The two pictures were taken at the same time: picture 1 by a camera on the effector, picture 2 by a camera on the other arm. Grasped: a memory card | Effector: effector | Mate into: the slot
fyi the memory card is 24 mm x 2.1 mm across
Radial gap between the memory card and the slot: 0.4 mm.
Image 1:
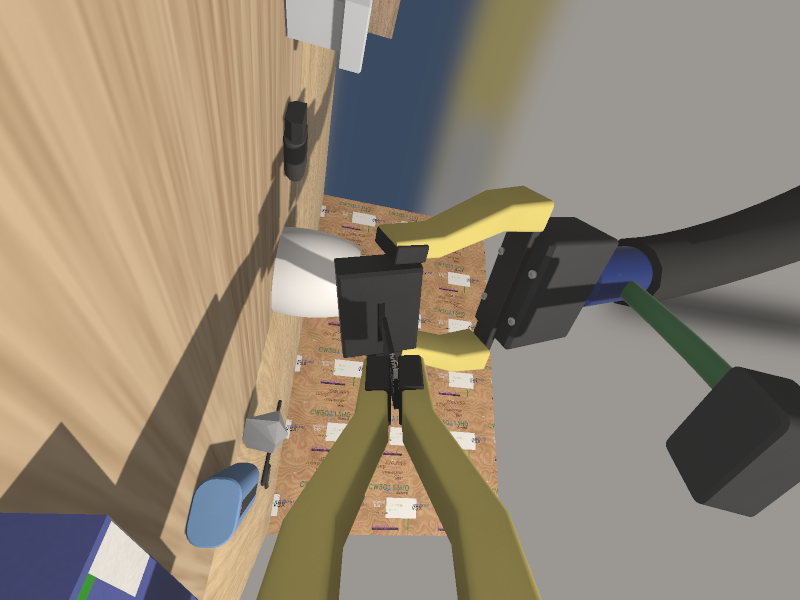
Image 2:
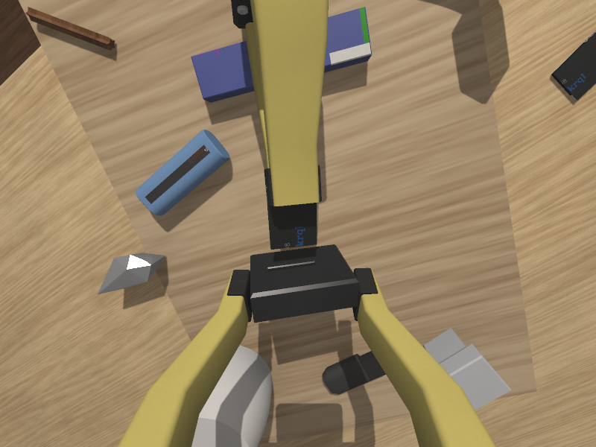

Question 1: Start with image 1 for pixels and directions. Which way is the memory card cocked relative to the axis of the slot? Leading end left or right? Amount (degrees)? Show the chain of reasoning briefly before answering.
Leading end at (384, 337)
30 mm back along its center line: (395, 386)
If it were straight, that would be at (398, 387)
The difference has a component of 3.0 px left
At about 2.5 px/mm, that's 3.0 / 2.5 = 1.2 mm
Its rear end leans asin(1.2 / 30) = 2° that way, so its leading end points right
So: 2° right
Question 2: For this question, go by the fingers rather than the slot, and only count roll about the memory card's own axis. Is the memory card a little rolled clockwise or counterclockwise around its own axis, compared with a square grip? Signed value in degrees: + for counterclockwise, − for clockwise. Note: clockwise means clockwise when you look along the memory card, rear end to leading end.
0
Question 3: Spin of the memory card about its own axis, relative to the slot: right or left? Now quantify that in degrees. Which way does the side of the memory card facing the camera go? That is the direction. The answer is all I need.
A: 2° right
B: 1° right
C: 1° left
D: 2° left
D
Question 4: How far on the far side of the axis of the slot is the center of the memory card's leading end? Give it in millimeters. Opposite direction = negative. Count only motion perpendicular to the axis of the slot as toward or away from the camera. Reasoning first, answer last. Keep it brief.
Image 1: leading end at (384, 337), slot at (380, 323)
Image 2: leading end at (293, 246), slot at (291, 266)
Let g be the gap along the axis, d the offset away from image 1's camera, and s the offset to the right in image 1
s ≈ 0.2 mm
In image 1 it looks 6.4 mm out along the axis: 0.68 g + 0.74 d = 6.4
In image 2 it looks 9.9 mm out along the axis: 0.85 g - 0.16 d - 0.51 s = 9.9
Solving: g = 11.4 mm, d = -1.8 mm
So: -1.8
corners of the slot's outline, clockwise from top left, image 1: (377, 304), (383, 303), (383, 341), (377, 342)
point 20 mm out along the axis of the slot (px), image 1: (388, 352)
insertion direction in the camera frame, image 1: [-0.22, -0.60, 0.77]
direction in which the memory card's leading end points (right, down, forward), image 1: [-0.17, -0.58, 0.79]
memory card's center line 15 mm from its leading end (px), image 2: (292, 219)
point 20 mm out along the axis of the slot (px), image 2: (289, 232)
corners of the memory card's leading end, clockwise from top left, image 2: (270, 248), (315, 243), (316, 244), (270, 249)
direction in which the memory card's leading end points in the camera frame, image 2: [0.03, 0.94, 0.35]
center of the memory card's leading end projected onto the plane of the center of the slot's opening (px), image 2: (295, 265)
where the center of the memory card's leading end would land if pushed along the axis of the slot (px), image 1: (380, 321)
